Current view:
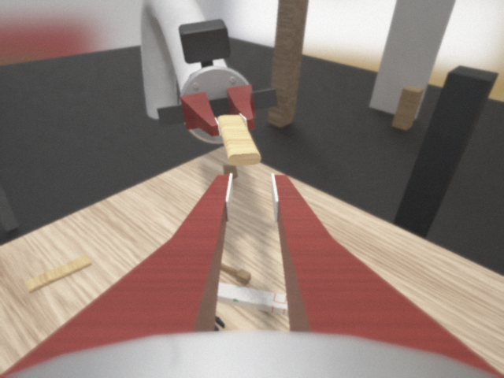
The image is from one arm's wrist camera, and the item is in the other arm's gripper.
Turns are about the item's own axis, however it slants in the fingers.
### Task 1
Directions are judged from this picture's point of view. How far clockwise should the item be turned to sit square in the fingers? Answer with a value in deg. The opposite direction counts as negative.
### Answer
-8
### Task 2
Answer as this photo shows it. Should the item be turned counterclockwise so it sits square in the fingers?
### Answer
yes
